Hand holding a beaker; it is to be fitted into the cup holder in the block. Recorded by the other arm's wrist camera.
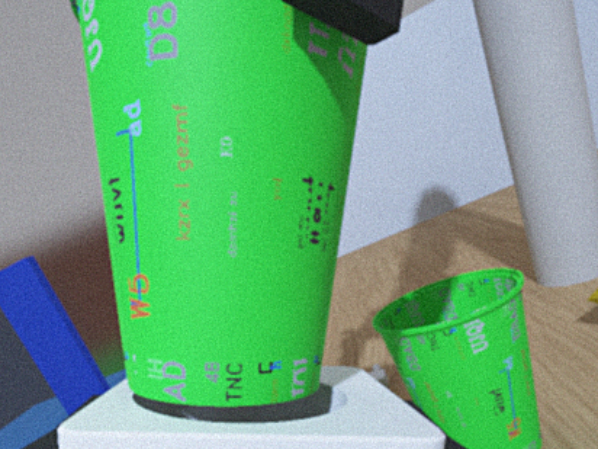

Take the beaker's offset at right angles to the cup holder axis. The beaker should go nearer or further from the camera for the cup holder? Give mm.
Nearer, 5.7 mm.
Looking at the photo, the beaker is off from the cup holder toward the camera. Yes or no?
No
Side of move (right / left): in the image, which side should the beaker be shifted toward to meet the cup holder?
Right
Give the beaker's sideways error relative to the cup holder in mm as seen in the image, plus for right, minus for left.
-4.0 mm
